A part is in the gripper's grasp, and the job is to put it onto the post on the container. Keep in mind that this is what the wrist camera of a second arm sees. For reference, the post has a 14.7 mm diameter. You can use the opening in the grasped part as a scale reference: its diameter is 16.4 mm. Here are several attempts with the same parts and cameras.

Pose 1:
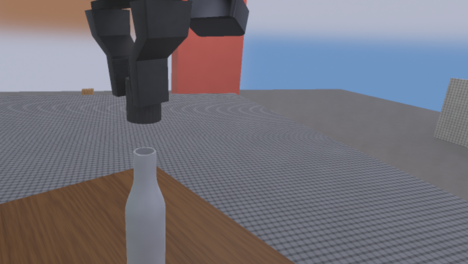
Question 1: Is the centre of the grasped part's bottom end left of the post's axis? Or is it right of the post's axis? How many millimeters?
0.0 mm

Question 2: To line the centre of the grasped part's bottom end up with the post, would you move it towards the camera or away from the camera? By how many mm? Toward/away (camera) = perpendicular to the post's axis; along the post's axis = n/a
0.0 mm

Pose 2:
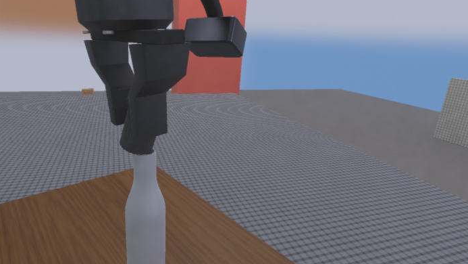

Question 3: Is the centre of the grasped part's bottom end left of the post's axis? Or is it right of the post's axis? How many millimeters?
Left, 5.3 mm

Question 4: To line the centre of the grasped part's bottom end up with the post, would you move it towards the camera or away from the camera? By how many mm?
Towards, 2.1 mm

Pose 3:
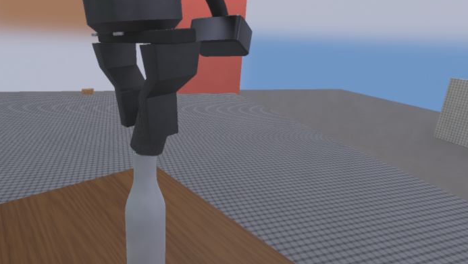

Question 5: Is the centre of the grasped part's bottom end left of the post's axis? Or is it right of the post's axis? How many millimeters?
Right, 1.2 mm

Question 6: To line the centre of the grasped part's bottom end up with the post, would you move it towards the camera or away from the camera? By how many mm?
Away, 1.4 mm

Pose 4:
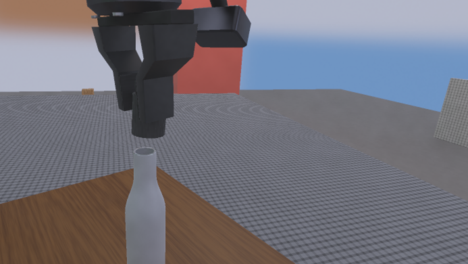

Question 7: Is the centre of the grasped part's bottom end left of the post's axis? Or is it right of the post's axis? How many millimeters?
Right, 2.4 mm

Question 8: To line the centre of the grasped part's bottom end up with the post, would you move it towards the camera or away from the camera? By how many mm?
Towards, 1.2 mm

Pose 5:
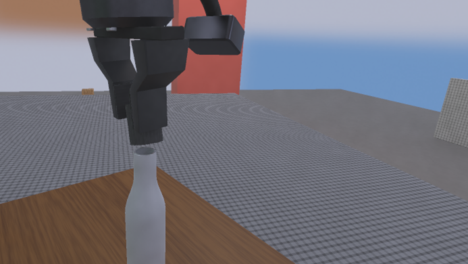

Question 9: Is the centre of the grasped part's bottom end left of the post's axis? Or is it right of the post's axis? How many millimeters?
Right, 1.5 mm

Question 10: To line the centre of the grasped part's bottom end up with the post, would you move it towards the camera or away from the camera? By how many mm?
Towards, 1.5 mm

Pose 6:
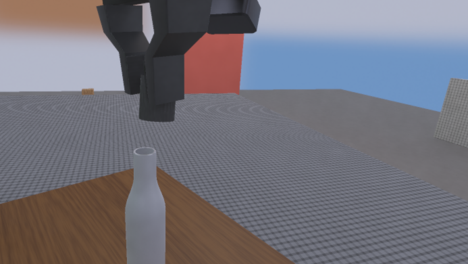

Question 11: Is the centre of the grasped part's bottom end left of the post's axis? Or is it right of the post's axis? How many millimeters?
Right, 7.6 mm

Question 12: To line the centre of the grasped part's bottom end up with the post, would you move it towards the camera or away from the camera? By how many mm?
Away, 8.1 mm

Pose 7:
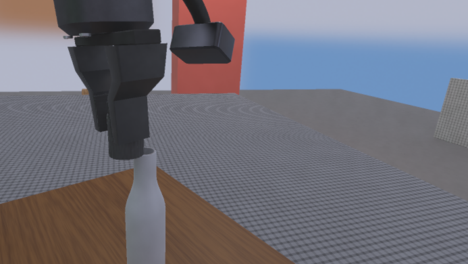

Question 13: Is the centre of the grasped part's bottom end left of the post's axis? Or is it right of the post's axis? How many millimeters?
Left, 11.1 mm

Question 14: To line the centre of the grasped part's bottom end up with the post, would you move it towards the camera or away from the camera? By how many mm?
Away, 4.8 mm

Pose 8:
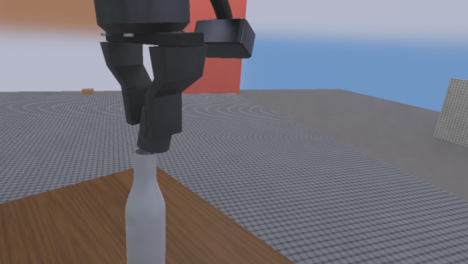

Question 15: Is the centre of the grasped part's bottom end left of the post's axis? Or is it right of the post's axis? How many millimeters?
Right, 5.5 mm

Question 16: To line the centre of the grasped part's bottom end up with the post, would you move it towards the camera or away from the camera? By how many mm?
Towards, 2.5 mm
